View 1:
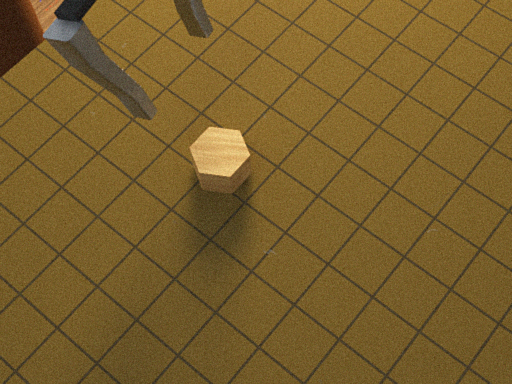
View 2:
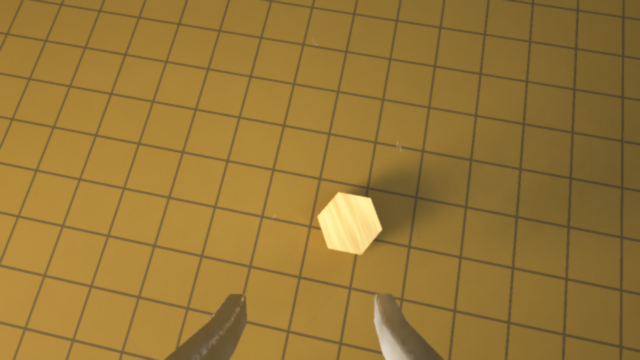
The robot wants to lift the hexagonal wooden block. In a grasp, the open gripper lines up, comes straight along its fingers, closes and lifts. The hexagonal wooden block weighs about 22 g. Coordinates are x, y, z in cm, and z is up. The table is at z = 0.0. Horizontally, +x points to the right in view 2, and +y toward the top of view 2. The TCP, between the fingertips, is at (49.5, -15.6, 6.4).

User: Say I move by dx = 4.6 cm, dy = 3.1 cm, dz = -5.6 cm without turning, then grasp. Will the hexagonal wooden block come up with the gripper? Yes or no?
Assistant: No

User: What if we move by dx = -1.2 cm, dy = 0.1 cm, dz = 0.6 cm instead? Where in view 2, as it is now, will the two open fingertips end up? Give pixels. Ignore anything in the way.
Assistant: (219, 310) and (351, 310)

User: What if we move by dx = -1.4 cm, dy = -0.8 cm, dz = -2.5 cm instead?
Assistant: (235, 314) and (346, 314)
